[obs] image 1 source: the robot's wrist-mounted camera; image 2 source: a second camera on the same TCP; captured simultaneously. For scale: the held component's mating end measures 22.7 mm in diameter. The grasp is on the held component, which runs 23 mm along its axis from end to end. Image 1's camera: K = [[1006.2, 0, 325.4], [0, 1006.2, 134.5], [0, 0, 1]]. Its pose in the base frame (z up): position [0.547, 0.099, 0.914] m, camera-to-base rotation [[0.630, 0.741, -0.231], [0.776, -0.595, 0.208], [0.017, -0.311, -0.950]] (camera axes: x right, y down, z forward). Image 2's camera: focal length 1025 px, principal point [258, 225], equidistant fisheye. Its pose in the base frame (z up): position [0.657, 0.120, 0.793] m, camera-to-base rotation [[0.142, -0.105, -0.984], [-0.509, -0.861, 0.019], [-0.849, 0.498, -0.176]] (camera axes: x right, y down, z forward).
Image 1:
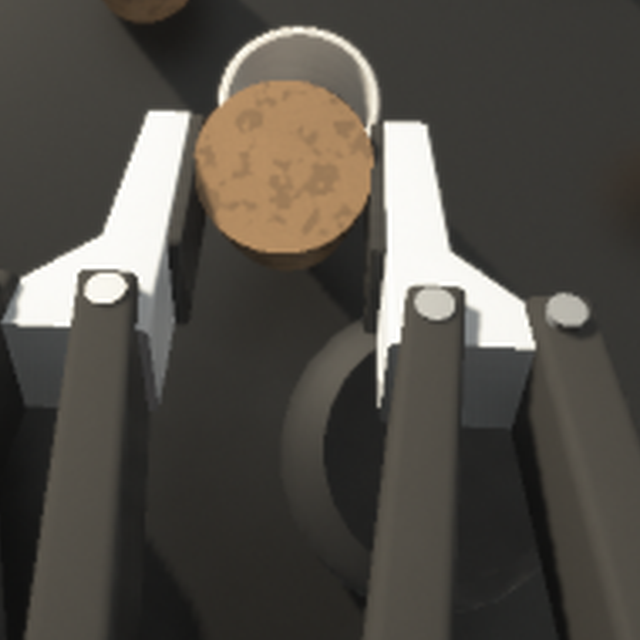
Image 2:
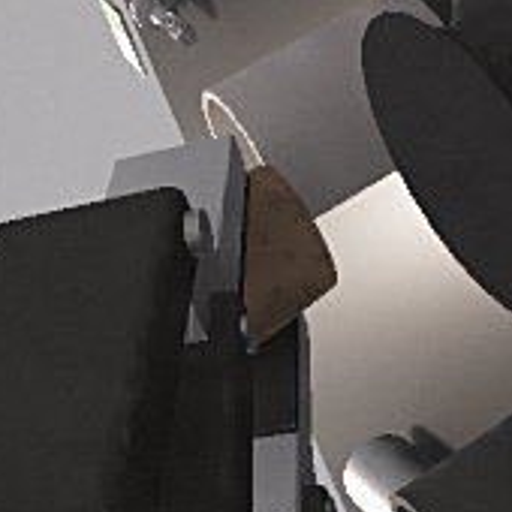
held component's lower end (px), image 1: [287, 205]
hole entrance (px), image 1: [299, 100]
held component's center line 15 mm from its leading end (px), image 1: [285, 180]
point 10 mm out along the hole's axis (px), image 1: [299, 77]
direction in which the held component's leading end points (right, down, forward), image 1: [-0.01, 0.31, 0.95]
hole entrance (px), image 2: [244, 164]
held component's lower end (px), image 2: [298, 225]
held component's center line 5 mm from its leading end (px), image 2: [268, 243]
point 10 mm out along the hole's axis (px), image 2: [188, 196]
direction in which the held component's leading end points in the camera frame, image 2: [0.85, -0.50, 0.18]
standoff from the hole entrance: 0.2 mm
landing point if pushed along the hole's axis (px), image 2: [299, 224]
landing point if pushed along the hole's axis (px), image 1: [287, 206]

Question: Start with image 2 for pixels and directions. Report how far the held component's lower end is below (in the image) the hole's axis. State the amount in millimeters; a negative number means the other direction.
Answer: 11.9

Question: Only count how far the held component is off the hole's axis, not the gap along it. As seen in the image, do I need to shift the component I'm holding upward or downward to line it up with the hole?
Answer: upward

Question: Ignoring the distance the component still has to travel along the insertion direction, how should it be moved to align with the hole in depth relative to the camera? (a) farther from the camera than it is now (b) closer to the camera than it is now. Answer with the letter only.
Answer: a

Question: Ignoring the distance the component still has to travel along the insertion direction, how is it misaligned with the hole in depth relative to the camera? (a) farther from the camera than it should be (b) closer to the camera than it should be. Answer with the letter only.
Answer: b
